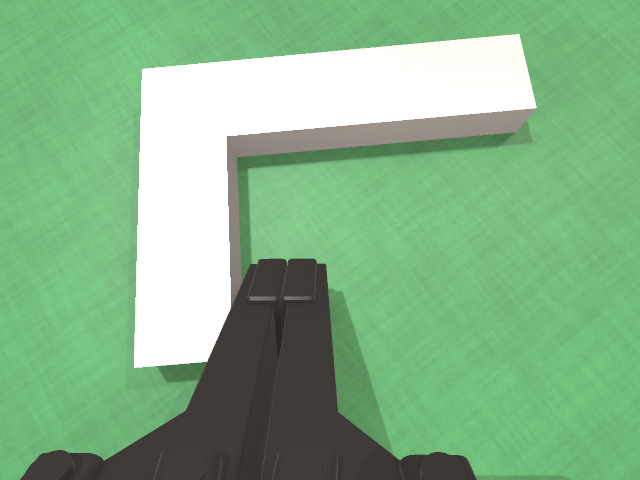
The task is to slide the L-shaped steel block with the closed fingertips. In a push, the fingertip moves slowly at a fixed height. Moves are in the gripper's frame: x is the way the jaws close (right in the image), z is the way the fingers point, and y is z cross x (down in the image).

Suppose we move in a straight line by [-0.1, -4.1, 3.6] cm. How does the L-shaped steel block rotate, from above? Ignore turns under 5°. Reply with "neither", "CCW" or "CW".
neither
